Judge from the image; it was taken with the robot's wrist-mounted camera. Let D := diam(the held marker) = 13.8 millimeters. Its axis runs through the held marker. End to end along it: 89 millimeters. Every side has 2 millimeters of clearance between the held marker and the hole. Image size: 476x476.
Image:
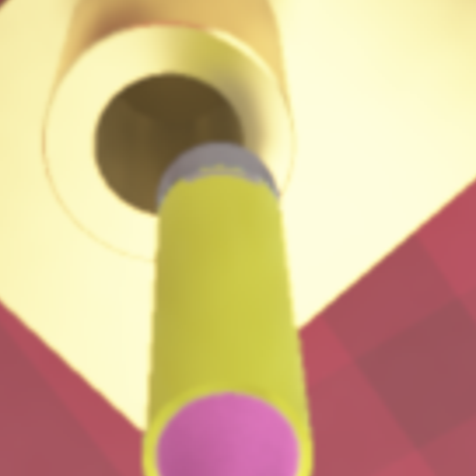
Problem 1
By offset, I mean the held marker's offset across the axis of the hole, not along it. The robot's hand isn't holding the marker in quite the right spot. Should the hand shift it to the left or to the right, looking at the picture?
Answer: It should shift it to the left.
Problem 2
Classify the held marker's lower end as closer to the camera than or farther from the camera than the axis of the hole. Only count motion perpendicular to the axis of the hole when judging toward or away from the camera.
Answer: Farther
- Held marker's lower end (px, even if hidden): [219, 198]
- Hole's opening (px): [168, 146]
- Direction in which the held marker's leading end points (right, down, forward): [0.00, -0.41, 0.91]
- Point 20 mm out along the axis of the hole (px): [165, 207]
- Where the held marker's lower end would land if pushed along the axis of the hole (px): [218, 170]
